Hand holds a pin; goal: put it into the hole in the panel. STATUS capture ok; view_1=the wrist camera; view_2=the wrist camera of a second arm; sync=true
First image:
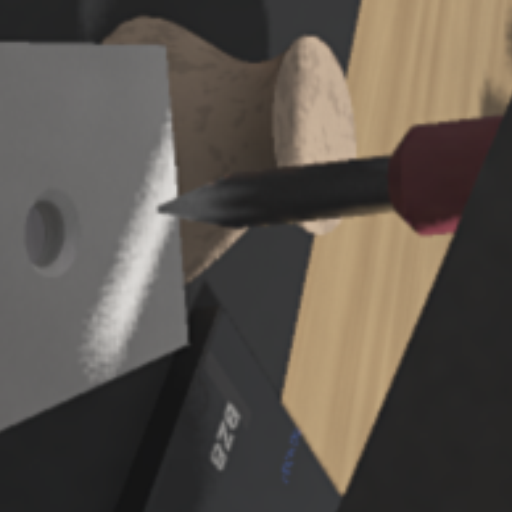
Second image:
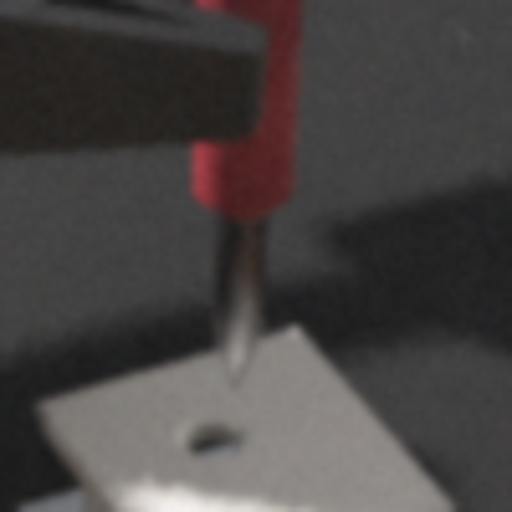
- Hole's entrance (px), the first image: (53, 232)
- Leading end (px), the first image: (158, 209)
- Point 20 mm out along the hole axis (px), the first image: (254, 210)
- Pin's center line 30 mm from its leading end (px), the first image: (463, 175)
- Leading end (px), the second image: (235, 387)
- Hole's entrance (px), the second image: (213, 435)
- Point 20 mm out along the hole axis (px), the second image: (218, 289)
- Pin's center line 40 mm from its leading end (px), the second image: (247, 65)
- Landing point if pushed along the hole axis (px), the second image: (233, 450)
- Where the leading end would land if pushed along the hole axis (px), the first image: (74, 219)
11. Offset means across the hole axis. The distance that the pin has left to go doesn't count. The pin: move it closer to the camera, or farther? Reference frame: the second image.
Farther
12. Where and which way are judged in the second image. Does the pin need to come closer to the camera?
No.
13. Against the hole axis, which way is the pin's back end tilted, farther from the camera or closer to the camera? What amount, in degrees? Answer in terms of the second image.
0.0°
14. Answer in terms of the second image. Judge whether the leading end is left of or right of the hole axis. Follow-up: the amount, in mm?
Right, 2 mm
